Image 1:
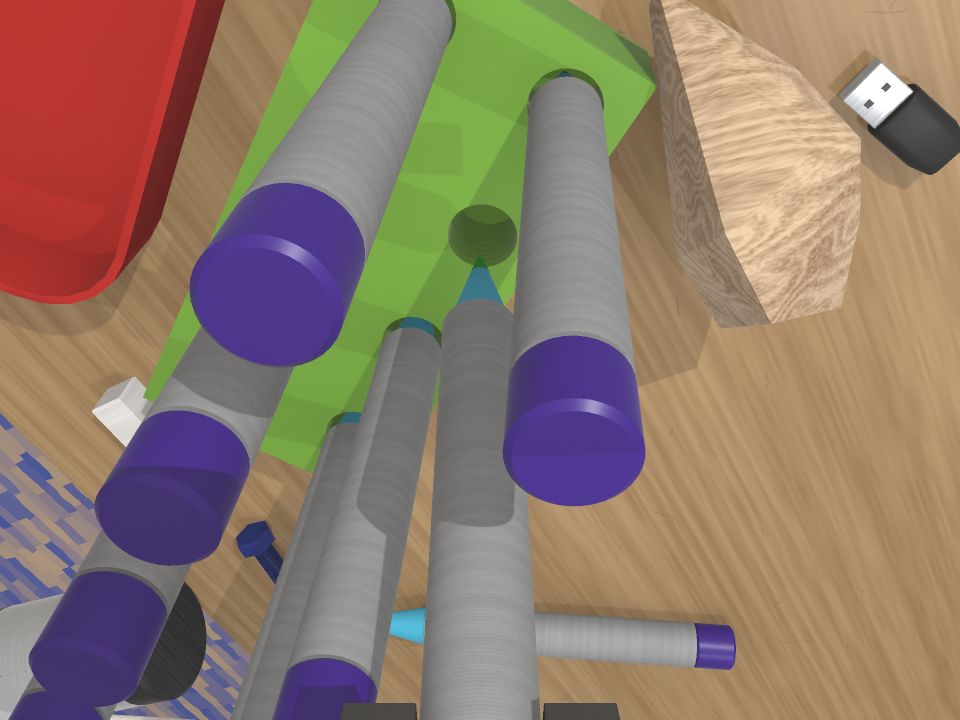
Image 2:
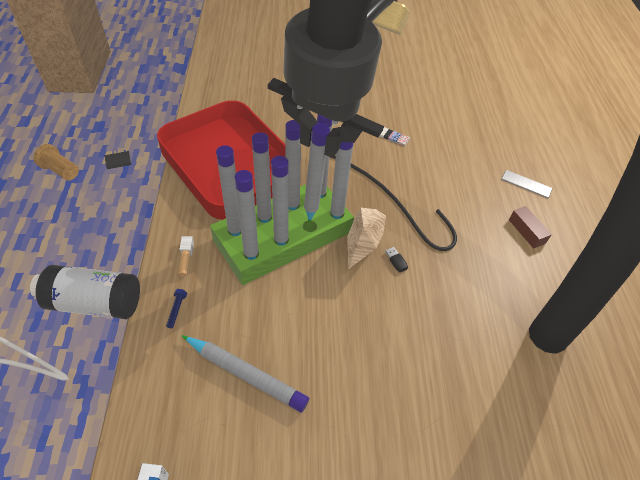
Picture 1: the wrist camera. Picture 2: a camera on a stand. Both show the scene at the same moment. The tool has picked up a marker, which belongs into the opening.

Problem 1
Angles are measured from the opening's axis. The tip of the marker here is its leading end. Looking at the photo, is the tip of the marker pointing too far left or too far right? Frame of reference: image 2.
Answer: It's pointing too far left.
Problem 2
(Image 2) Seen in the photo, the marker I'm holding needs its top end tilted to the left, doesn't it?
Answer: Yes
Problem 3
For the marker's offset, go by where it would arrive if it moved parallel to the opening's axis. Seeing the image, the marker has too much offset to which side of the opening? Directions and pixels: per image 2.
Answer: The left
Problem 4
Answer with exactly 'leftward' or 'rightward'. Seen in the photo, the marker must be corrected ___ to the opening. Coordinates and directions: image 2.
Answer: rightward
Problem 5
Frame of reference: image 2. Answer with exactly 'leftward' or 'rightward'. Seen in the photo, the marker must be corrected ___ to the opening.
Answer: rightward
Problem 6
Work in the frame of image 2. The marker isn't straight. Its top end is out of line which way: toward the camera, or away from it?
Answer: toward
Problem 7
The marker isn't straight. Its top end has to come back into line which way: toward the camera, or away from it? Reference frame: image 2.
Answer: away
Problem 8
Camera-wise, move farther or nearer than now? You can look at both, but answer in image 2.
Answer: Farther
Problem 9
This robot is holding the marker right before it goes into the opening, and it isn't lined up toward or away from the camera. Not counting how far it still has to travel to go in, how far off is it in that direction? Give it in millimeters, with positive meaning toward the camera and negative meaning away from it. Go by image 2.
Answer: +1.5 mm
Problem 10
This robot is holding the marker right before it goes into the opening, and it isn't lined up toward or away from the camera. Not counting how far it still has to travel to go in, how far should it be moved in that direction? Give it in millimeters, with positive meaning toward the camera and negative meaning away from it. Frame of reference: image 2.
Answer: -1.5 mm
